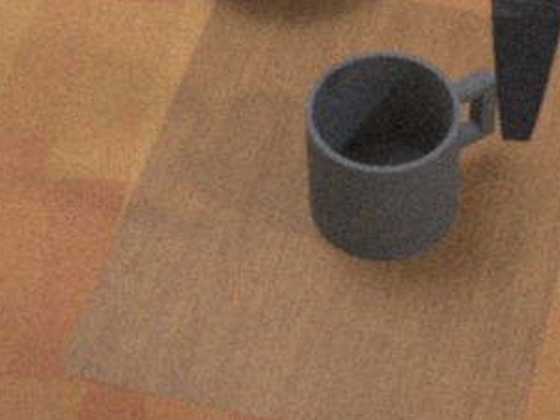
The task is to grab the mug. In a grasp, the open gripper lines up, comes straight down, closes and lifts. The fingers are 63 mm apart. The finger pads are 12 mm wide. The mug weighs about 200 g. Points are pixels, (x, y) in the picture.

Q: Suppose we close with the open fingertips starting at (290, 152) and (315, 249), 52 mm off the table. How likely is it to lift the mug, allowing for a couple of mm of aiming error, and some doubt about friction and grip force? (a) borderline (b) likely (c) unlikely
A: c
